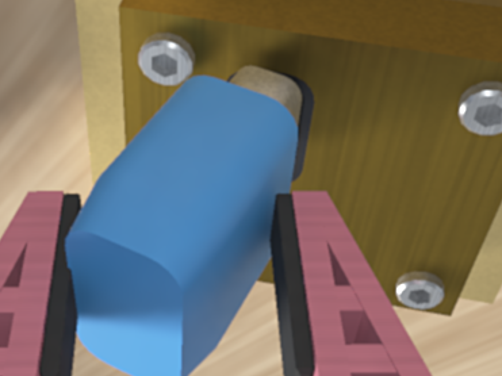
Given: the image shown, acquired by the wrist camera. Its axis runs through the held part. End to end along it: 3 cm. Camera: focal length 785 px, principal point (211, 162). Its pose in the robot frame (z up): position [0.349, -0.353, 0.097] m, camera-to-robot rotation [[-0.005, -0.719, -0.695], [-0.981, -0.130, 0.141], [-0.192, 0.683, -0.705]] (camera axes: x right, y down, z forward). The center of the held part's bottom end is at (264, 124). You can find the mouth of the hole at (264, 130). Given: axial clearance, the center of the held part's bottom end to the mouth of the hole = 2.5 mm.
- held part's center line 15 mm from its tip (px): (203, 208)
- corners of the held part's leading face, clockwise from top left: (238, 59), (305, 81), (289, 183), (230, 161)
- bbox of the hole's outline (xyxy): [226, 73, 307, 181]
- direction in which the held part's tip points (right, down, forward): [0.46, -0.59, 0.66]
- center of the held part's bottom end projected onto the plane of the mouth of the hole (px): (268, 110)
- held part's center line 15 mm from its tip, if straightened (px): (243, 222)

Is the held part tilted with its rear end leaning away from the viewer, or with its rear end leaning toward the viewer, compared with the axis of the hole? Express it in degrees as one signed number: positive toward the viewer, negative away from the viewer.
0

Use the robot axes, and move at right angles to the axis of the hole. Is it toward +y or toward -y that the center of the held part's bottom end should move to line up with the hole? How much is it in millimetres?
0 mm

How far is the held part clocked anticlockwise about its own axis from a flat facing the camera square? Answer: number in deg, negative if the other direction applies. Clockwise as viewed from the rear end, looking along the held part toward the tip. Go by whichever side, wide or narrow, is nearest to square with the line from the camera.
22

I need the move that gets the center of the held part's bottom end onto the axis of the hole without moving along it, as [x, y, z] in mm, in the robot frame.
[-3.2, 0.3, 0.0]

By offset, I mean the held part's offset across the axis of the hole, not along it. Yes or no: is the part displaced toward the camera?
Yes

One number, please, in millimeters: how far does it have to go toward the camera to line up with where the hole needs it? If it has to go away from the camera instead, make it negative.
-3 mm

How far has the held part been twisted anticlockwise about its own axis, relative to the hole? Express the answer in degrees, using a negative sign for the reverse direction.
0

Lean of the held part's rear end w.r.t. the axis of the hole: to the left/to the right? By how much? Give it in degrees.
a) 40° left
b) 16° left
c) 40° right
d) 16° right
b

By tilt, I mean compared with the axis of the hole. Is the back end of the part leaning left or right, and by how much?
Left, 16°
